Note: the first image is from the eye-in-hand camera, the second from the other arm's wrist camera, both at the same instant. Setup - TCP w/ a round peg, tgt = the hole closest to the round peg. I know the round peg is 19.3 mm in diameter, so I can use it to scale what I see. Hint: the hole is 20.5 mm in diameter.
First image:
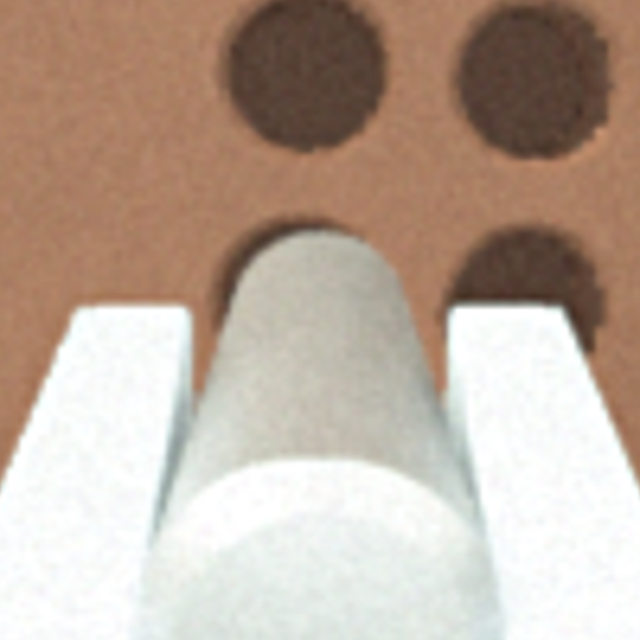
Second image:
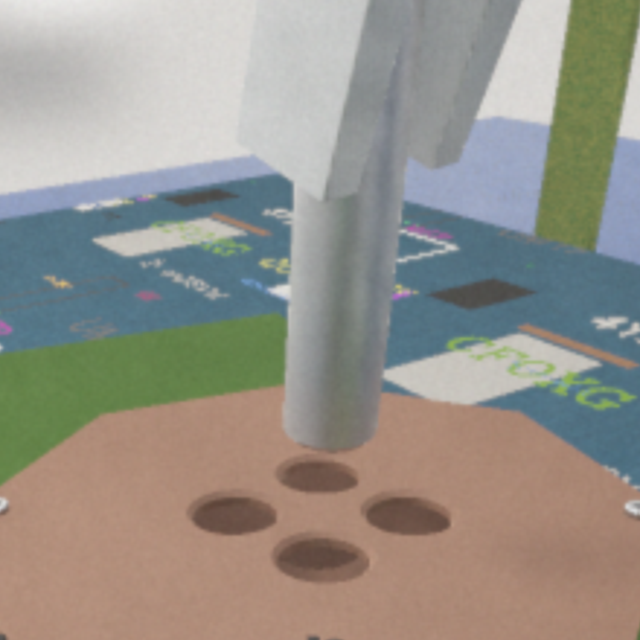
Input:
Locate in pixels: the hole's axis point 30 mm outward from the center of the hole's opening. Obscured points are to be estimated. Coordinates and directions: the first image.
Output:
(300, 335)
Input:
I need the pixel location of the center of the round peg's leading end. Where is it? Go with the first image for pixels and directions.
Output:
(319, 316)
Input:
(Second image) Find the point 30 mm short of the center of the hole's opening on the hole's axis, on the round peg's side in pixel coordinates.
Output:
(328, 426)
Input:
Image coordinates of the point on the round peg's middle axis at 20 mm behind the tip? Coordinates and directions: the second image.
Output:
(336, 340)
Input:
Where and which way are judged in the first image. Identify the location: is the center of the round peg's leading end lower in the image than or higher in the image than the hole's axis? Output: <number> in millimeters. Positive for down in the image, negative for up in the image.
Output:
-1.6
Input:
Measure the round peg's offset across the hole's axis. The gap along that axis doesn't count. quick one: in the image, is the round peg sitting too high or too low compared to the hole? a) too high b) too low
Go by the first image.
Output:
a
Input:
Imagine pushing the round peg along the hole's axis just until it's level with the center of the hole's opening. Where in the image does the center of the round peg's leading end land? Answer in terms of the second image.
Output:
(324, 549)
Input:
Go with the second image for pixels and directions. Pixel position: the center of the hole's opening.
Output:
(323, 555)
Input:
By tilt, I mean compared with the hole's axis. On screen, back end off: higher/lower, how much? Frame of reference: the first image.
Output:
Lower, 3°
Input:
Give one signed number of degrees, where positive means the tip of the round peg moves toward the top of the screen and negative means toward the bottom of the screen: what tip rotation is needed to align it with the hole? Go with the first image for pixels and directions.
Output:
-3
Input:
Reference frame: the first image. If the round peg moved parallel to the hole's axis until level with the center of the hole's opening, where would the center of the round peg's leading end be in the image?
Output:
(316, 291)
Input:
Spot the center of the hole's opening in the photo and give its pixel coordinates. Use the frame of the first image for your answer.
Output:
(299, 304)
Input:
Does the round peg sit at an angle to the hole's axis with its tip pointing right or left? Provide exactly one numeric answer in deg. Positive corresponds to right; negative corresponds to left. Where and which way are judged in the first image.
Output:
+1
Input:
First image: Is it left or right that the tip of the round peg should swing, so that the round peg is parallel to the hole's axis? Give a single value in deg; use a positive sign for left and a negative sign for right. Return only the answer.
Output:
+1
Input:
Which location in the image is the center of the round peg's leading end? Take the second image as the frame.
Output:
(329, 435)
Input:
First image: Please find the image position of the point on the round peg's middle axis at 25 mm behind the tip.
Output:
(319, 363)
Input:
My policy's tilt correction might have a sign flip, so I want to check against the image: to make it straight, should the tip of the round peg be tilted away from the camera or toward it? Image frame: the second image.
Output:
The tip should be tilted toward the camera.
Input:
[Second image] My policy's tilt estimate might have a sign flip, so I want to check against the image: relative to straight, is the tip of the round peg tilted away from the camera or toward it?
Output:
The tip is tilted away from the camera.
